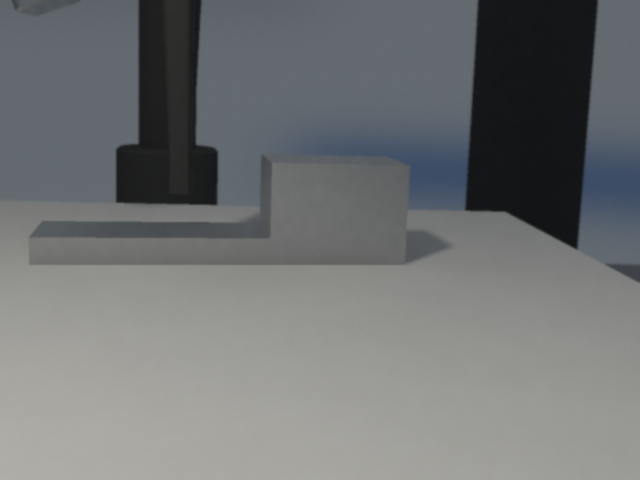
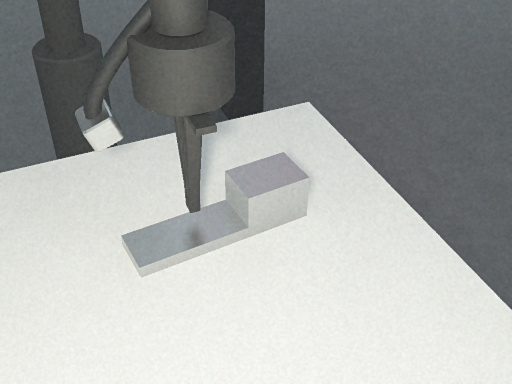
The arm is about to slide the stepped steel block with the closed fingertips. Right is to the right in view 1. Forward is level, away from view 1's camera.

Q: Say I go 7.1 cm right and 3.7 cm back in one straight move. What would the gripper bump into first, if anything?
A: The stepped steel block
